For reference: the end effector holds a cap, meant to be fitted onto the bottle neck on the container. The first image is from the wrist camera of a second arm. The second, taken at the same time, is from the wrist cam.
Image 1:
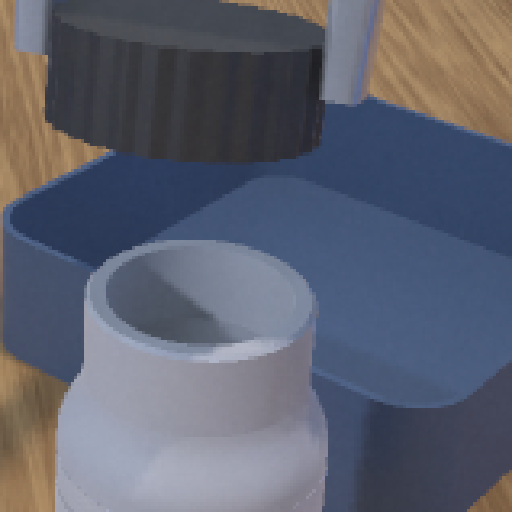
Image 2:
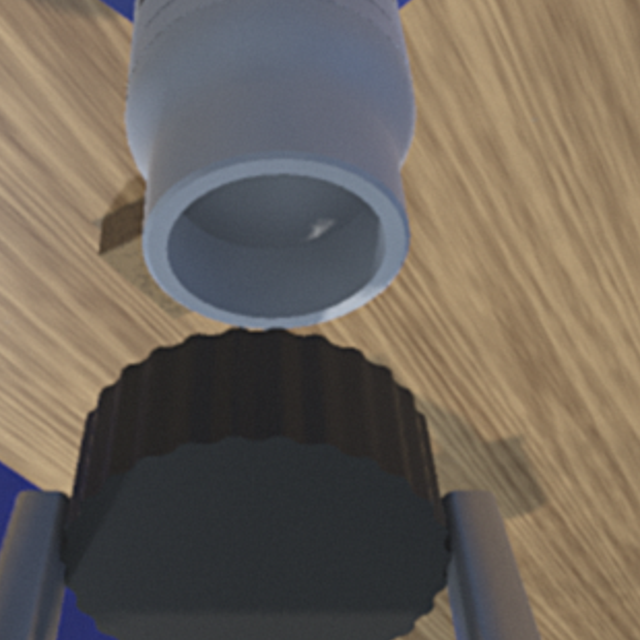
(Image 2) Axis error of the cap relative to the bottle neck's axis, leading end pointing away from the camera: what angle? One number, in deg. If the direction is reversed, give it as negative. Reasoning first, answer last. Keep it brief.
If it were straight, the cap would be seen about 60° from end-on
It's seen about 49° from end-on
Its rear end leans 60 - 49 = 11° closer to the camera, so its leading end points farther from the camera
=> 11
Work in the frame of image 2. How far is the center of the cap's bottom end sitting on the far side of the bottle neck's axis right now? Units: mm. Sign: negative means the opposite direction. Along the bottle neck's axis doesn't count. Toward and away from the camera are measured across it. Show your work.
Image 2: leading end at [255, 457], bottle neck at [276, 251]
Image 1: leading end at [182, 125], bottle neck at [200, 293]
Let g be the gap along the axis, d the offset away from image 2's camera, and s the offset to the right in image 2
s ≈ -4.4 mm
In image 2 it looks 29.9 mm out along the axis: 0.76 g + 0.65 d + 0.01 s = 29.9
In image 1 it looks 30.3 mm out along the axis: 0.86 g - 0.49 d - 0.14 s = 30.3
Solving: g = 36.5 mm, d = 3.4 mm
=> 3.4
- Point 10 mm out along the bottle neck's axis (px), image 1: [203, 248]
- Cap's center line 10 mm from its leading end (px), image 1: [187, 72]
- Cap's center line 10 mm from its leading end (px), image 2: [255, 513]
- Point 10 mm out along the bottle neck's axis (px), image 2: [278, 298]
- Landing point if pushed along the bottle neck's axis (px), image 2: [251, 266]
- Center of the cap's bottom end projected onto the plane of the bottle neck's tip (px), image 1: [173, 298]
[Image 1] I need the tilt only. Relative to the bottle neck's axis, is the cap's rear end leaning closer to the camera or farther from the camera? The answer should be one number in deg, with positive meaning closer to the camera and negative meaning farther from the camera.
-12
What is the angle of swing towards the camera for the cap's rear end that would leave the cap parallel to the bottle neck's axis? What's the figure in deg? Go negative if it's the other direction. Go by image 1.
12
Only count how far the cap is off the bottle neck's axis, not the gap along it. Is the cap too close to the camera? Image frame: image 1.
Yes.
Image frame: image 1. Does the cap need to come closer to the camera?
No.
